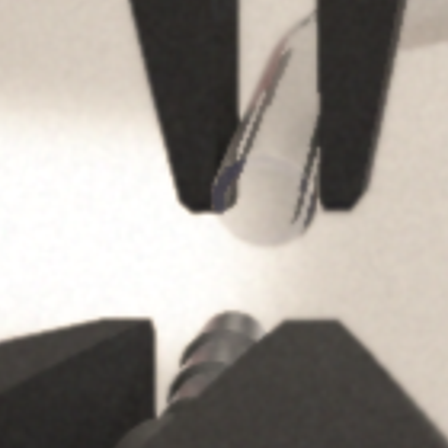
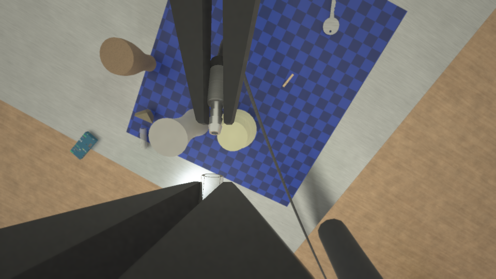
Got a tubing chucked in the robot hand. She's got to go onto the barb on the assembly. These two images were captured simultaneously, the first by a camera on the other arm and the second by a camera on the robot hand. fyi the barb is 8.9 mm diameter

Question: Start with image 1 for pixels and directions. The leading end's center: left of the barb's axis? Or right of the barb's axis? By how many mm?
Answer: Left, 1.5 mm

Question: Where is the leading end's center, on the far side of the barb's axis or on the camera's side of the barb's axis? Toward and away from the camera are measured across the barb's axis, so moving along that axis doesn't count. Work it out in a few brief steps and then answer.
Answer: Image 1: leading end at (263, 201), barb at (233, 340)
Image 2: leading end at (212, 175), barb at (214, 133)
Let g be the gap along the axis, d the offset away from image 1's camera, and s the offset to the right in image 1
s ≈ -1.5 mm
In image 1 it looks 16.5 mm out along the axis: 0.56 g - 0.83 d - 0.01 s = 16.5
In image 2 it looks 24.9 mm out along the axis: 0.92 g + 0.33 d + 0.19 s = 24.9
Solving: g = 27.8 mm, d = -1.1 mm
So: Camera's side
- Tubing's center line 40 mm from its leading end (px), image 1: (302, 83)
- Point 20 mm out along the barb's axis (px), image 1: (263, 245)
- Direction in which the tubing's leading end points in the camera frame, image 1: [-0.01, 0.32, -0.95]
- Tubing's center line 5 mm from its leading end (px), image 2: (211, 184)
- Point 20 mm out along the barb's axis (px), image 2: (212, 163)
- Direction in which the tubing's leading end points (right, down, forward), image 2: [0.01, -0.93, 0.36]
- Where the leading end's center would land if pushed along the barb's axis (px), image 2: (215, 132)
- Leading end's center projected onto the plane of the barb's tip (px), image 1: (223, 325)

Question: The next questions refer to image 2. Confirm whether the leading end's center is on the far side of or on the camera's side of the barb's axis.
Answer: Camera's side

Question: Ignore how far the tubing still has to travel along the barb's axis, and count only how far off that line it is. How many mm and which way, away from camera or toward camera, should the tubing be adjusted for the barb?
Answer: 1.9 mm away from the camera.
